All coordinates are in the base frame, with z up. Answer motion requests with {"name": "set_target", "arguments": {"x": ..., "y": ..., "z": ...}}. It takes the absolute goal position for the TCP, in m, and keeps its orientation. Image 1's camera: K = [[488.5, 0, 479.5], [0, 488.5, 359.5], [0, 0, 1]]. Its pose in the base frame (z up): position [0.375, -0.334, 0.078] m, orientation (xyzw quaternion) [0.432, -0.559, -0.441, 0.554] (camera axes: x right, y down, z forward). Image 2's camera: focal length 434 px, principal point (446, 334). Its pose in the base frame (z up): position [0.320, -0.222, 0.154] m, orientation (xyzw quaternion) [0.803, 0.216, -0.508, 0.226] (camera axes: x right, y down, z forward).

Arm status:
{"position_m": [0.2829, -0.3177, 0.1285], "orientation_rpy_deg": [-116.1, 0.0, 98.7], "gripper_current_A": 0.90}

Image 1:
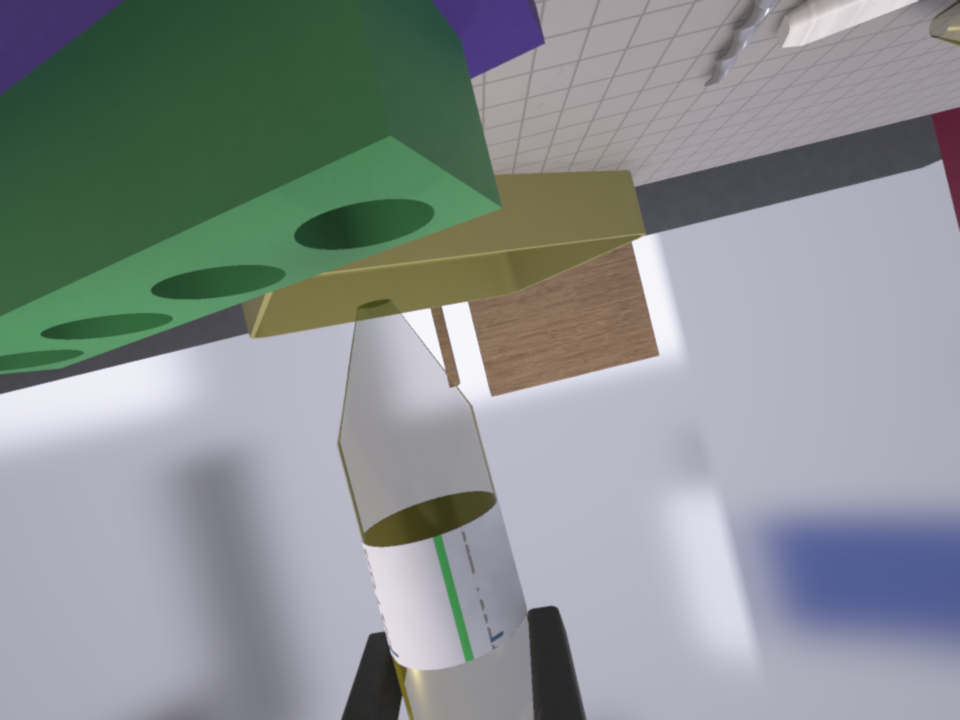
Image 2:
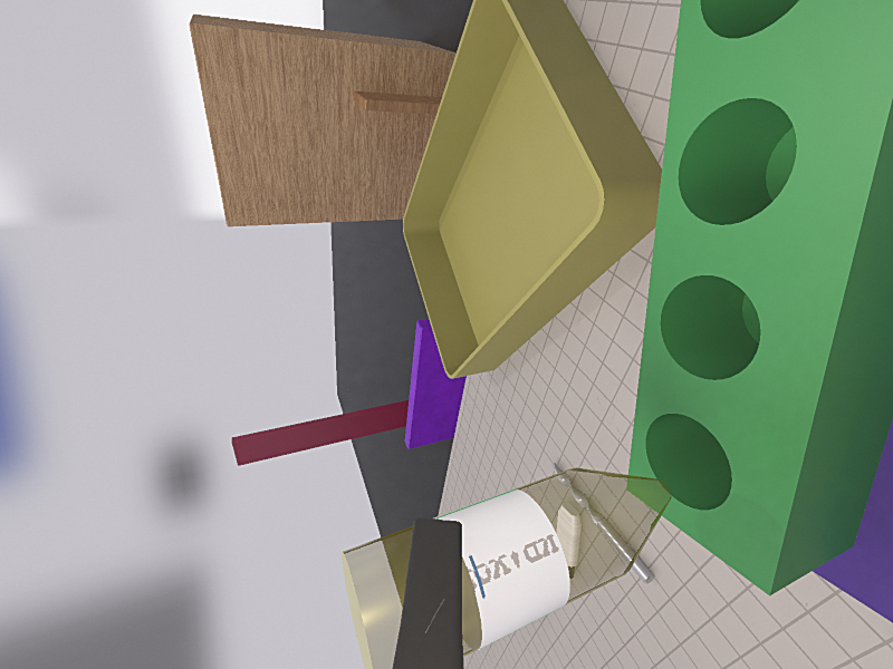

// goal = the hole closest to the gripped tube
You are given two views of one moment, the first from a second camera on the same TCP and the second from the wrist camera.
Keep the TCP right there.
{"name": "set_target", "arguments": {"x": 0.2829, "y": -0.3177, "z": 0.1285}}
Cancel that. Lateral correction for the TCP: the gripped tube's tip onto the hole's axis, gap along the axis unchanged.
{"name": "set_target", "arguments": {"x": 0.2770, "y": -0.3187, "z": 0.1285}}
